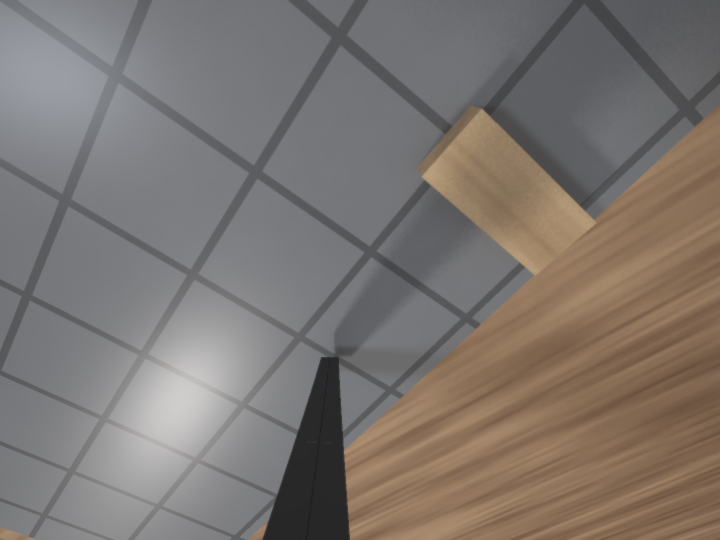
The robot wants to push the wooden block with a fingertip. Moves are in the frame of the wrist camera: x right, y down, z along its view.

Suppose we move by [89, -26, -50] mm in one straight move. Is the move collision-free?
Yes.

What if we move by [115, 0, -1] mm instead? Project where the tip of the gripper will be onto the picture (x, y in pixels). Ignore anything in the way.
[655, 366]

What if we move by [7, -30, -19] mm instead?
[347, 283]

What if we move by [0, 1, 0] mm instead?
[330, 369]
